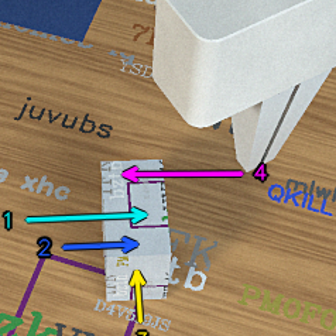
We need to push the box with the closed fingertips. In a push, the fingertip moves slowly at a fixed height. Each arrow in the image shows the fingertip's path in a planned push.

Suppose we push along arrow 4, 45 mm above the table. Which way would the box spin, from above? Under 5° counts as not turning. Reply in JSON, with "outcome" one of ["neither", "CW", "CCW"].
{"outcome": "CCW"}
